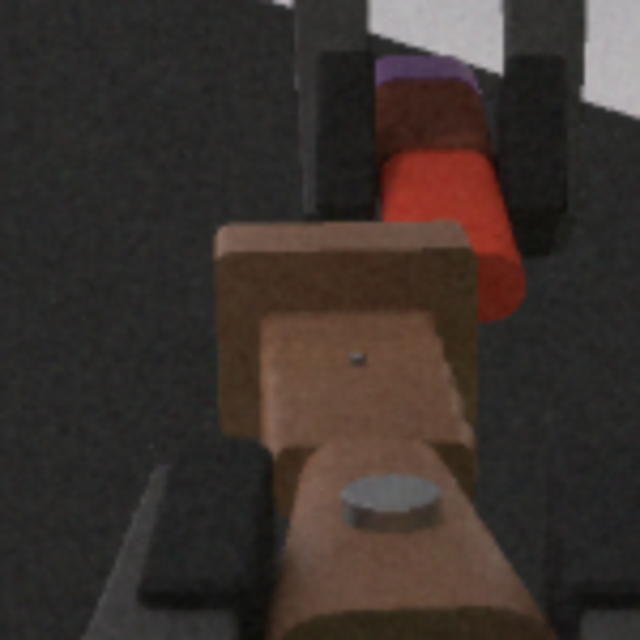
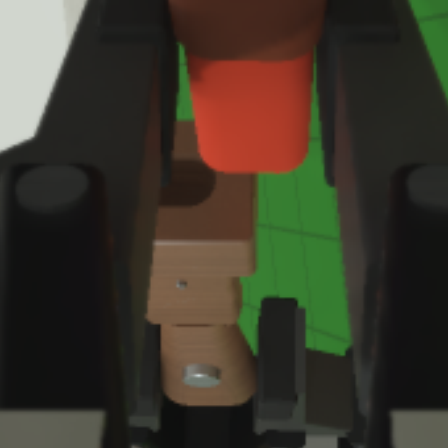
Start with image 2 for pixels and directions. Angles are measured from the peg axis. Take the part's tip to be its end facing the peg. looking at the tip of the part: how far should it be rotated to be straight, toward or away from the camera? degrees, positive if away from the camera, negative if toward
-6°

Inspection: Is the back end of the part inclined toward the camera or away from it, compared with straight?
The back end is inclined 6° toward the camera.

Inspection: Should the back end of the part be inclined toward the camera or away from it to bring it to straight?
The back end should be inclined 6° away from the camera.

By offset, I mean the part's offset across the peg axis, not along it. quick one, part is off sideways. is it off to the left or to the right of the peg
to the left

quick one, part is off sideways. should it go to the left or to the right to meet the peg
to the right
